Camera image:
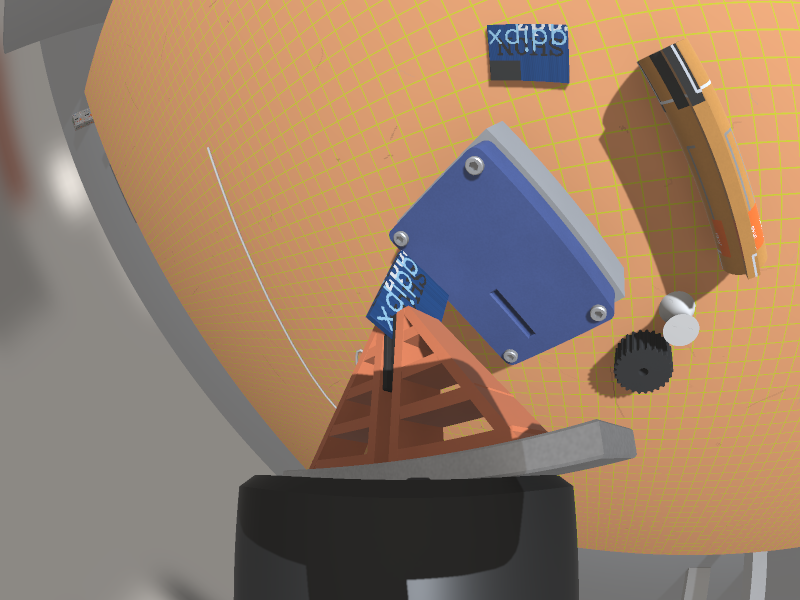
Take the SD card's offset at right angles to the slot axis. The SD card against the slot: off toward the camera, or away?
toward the camera

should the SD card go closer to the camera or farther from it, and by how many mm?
farther from the camera, 10 mm

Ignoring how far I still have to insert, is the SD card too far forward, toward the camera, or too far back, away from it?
It's too far forward.

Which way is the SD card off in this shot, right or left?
It's off to the left.

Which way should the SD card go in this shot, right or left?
It should go right.

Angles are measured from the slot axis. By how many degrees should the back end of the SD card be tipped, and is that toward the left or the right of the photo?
13°, toward the left.

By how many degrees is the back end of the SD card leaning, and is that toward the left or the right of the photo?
13°, toward the right.

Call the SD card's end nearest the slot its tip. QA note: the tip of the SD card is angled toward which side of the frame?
Left

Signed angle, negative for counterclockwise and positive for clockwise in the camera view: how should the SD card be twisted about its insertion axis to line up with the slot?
-7°

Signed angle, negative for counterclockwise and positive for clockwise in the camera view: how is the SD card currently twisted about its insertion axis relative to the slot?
7°
